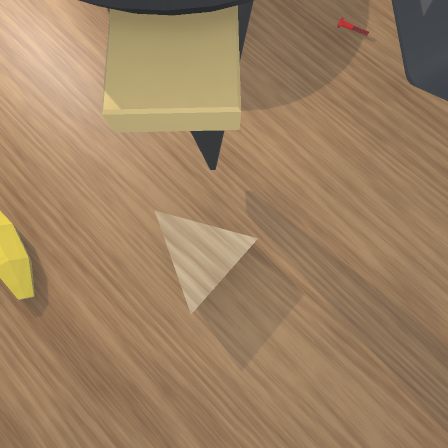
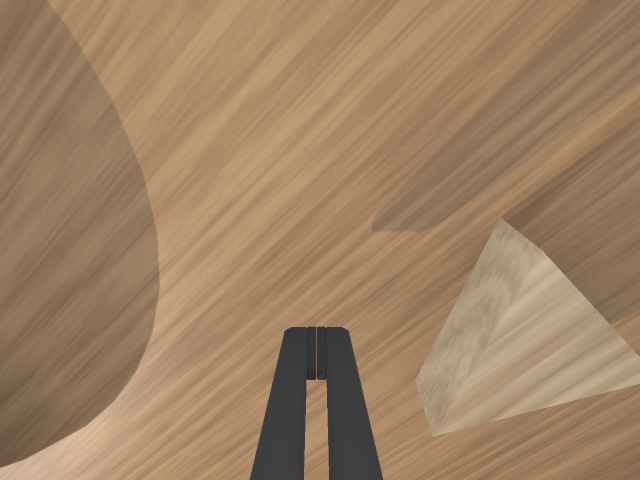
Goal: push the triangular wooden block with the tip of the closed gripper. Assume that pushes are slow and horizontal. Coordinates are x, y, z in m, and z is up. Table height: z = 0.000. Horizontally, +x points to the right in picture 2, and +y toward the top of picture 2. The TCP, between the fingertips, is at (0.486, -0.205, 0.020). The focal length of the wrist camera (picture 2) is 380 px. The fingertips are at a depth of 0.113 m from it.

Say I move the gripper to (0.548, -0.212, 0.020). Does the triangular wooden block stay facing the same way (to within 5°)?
Yes

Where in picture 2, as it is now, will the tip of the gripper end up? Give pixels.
(516, 351)

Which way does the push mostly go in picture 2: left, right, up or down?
right
